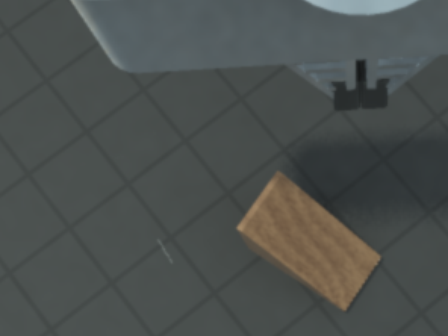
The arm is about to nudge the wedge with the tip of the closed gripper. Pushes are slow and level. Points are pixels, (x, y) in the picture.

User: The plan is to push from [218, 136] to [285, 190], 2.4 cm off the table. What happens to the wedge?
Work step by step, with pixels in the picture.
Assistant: In the picture, it goes mostly right.
The center of mass is at [299, 237]. Projected to the push's height, it's at [297, 230].
The push's line passes above the center of mass.
Pushing right, above the center of mass, turns it clockwise.
Answer: It slides, and turns clockwise by about 25° (seen from above).
